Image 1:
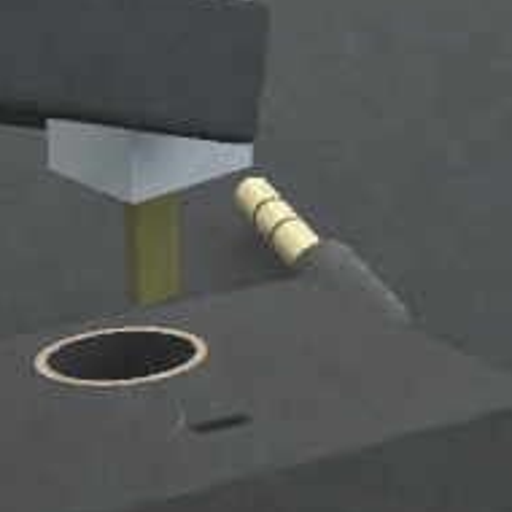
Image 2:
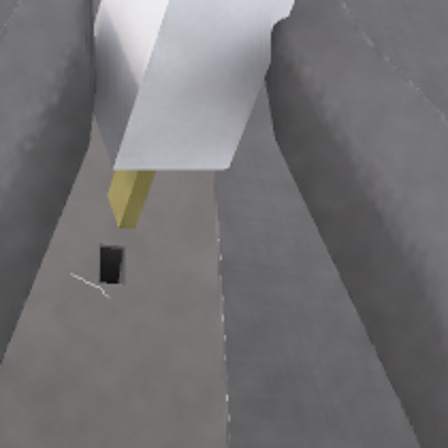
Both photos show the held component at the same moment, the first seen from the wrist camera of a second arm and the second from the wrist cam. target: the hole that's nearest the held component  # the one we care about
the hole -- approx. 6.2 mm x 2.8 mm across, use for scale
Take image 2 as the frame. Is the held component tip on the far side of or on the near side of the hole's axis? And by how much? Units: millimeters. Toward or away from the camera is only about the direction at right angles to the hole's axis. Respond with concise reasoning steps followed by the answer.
Image 2: tip at (121, 211), hole at (111, 264)
Image 1: tip at (153, 298), hole at (220, 423)
Let g be the gap along the axis, d the offset away from image 2's camera, and s the offset to the right in image 2
s ≈ 0.3 mm
In image 2 it looks 6.1 mm out along the axis: 0.7 g + 0.71 d = 6.1
In image 1 it looks -6.1 mm across the axis (right is positive): 0.94 d + 0.35 s = -6.1
Solving: g = 15.4 mm, d = -6.6 mm
=> 6.6 mm to the near side
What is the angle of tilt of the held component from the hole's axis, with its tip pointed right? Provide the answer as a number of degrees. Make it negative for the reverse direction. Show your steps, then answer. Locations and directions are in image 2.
Tip at (121, 211)
30 mm back along its center line: (190, 10)
If it were straight, that would be at (148, 3)
The difference has a component of 42.0 px right
At about 9.6 px/mm, that's 42.0 / 9.6 = 4.4 mm
Its tail end leans asin(4.4 / 30) = 8° that way, so its tip points left
=> -8
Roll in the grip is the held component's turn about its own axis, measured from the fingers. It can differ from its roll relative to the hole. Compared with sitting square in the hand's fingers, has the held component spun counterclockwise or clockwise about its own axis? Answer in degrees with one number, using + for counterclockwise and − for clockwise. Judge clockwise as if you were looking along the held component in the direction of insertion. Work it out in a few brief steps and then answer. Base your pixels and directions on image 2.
Across its tip, its midline runs from (112, 212) to (129, 211)
Square in the fingers, that would run from (112, 210) to (129, 213)
So it's rolled about 15° counterclockwise
=> 15
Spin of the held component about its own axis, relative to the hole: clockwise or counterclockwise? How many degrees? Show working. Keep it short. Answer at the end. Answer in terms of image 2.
Across its tip, its midline runs from (112, 212) to (129, 211)
Matched to the hole, that would run from (112, 210) to (129, 213)
So it's rolled about 15° counterclockwise
=> 15 deg counterclockwise
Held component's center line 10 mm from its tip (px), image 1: (151, 208)
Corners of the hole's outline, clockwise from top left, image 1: (189, 425), (240, 413), (251, 420), (200, 433)
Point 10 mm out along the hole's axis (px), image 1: (214, 335)
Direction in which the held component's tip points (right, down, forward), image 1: [0.01, 0.91, 0.40]
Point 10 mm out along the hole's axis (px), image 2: (119, 206)
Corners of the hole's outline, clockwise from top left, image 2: (101, 245), (123, 247), (122, 283), (99, 281)
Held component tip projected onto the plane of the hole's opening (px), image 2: (108, 303)
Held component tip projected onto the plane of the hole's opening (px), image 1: (164, 435)
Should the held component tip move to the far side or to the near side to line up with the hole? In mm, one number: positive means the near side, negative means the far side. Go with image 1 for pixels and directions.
-2.5
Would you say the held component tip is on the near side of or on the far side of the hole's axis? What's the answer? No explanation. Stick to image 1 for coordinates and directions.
Near side
